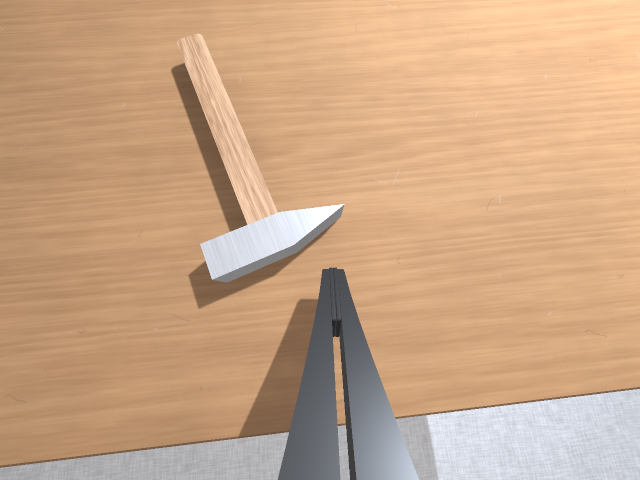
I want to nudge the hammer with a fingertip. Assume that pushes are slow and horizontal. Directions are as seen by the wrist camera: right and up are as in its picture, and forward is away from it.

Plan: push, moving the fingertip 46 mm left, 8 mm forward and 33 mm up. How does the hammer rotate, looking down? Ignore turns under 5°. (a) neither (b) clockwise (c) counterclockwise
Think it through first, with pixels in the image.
The push goes from (332, 276) to (261, 224).
In the image, it goes mostly left.
The center of mass is at (262, 227). Projected to the push's height, it's at (260, 223).
The push's line passes through the center of mass.
Pushing left, through the center of mass, slides it with almost no turn.
Answer: a
